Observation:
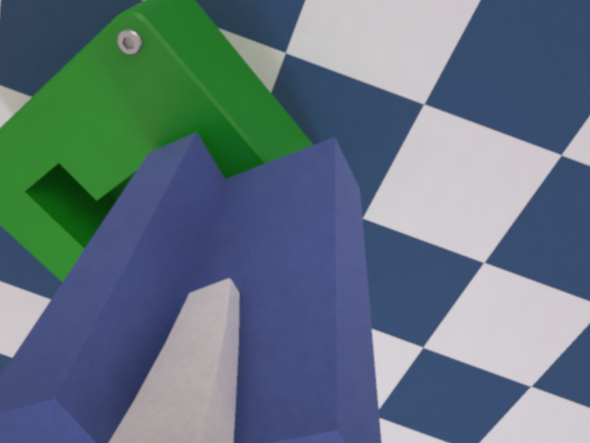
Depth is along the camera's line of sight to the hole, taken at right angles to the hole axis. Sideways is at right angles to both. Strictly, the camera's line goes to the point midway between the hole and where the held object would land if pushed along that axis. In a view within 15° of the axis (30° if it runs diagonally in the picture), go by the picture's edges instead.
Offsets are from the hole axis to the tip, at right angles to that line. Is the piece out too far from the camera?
No

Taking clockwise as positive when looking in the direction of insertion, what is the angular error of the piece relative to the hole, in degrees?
12°

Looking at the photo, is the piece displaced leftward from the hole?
No
